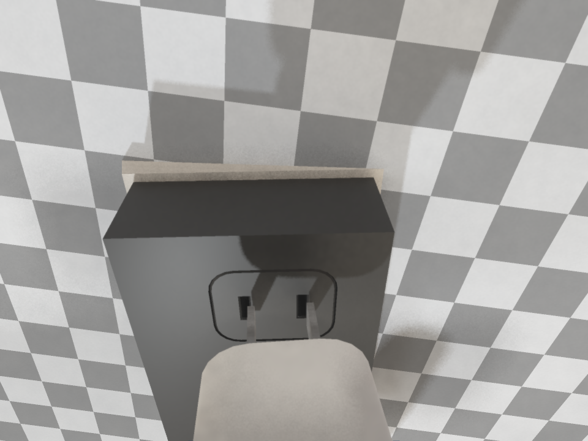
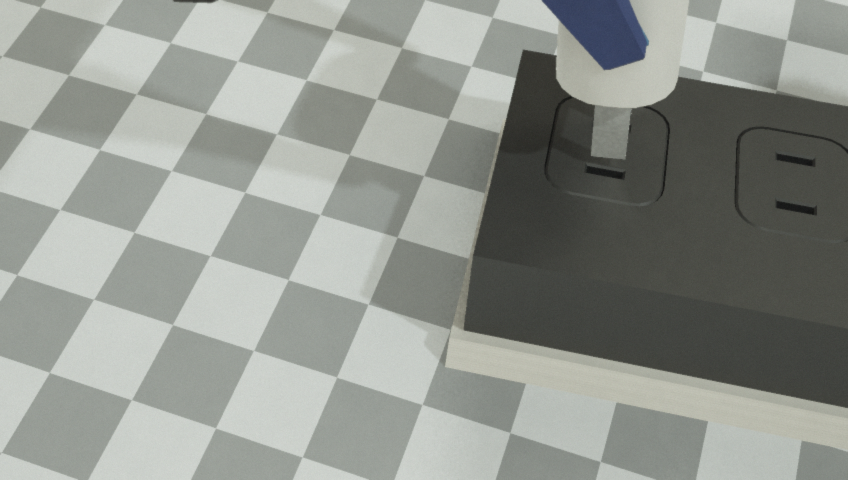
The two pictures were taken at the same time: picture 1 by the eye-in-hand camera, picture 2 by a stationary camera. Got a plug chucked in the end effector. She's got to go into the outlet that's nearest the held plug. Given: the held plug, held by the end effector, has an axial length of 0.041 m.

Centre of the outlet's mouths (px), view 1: (273, 307)
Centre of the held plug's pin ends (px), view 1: (280, 314)
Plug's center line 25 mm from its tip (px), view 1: (289, 414)
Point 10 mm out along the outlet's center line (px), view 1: (273, 343)
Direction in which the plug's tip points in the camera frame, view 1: [-0.08, -0.48, 0.87]
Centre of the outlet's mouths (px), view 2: (608, 147)
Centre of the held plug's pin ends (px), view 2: (611, 134)
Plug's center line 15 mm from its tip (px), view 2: (617, 70)
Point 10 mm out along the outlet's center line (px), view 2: (618, 108)
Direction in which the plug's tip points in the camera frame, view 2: [0.05, 0.70, 0.71]
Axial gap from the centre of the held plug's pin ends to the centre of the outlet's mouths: 2.0 mm
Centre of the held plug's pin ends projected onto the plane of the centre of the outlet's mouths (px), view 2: (609, 142)
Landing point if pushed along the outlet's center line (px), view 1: (280, 307)
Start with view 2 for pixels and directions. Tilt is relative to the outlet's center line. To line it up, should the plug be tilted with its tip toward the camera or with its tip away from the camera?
Tilt it 2° with its tip away from the camera.
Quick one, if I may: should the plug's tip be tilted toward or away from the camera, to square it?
Away
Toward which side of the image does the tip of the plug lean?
Right
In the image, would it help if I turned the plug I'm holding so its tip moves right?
No
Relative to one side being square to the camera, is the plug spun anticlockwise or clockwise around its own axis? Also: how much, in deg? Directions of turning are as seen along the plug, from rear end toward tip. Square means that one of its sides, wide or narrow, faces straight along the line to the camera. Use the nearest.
Clockwise, 2 degrees
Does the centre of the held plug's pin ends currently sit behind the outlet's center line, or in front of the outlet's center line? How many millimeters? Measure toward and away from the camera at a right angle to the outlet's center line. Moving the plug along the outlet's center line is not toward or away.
Behind, 1.5 mm
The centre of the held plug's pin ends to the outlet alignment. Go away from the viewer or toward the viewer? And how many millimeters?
Toward, 1.5 mm
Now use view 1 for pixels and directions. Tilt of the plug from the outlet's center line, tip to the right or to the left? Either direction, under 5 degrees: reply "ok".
ok
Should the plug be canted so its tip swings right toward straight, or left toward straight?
Right
